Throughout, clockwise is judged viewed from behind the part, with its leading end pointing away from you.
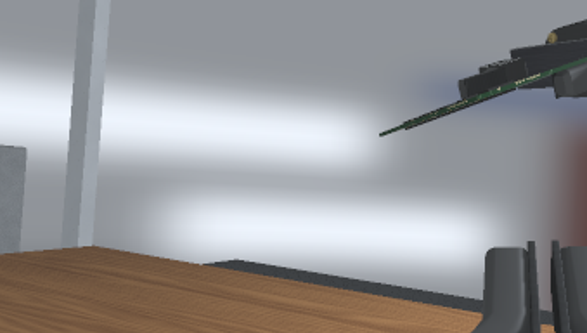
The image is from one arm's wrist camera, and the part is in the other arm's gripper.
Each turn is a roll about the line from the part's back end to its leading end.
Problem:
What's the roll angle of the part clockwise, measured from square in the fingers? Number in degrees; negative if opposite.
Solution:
11.2
